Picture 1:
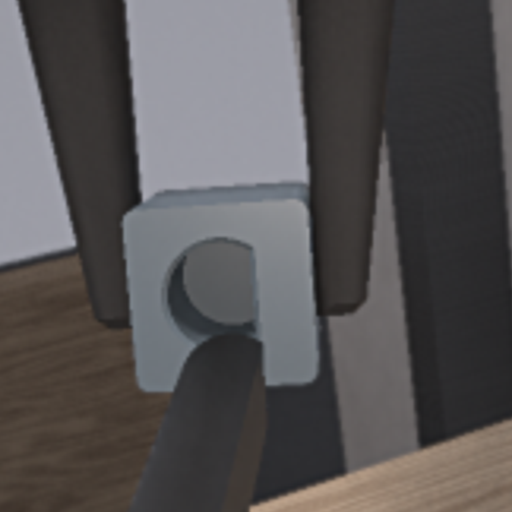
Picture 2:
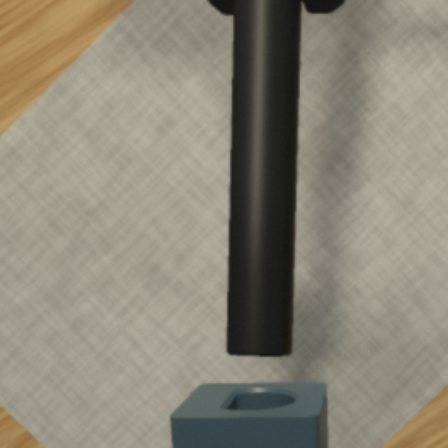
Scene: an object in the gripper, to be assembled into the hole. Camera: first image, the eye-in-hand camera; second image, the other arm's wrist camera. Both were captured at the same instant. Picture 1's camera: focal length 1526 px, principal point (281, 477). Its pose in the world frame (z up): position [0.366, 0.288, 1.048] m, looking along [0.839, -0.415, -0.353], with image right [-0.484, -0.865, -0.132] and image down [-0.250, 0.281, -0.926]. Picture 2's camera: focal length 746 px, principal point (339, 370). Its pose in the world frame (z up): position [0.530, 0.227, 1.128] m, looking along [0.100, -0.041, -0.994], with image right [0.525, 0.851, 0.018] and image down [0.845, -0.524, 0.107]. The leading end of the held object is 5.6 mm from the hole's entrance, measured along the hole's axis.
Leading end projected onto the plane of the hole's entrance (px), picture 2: (255, 384)
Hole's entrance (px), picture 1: (221, 297)
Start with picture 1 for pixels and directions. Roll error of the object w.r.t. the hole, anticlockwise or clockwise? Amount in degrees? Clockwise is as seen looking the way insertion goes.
Clockwise, 2 degrees
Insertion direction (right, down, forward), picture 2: [0.02, 0.98, 0.21]
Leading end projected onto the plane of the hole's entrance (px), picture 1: (237, 375)
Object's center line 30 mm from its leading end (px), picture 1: (207, 480)
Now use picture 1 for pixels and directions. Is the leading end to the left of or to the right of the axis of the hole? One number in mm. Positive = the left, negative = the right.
-2.0
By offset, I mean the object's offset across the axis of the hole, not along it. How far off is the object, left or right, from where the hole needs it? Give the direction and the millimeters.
2.0 mm right
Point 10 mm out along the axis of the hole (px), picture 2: (251, 340)
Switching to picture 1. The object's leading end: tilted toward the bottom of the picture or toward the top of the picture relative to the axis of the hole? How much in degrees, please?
Up, 9 degrees
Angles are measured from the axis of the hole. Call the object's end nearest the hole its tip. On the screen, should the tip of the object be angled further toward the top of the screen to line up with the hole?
No
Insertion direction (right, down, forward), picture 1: [0.03, -0.26, 0.97]
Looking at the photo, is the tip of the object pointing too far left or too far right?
It's pointing too far right.
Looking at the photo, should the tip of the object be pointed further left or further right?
It should be pointed further left.
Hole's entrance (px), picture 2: (254, 398)
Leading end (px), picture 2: (254, 354)
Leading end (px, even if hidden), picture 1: (234, 384)
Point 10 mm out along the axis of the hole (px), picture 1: (215, 309)
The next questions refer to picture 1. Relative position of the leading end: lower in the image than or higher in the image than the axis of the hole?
Lower
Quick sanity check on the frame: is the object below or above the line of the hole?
Below
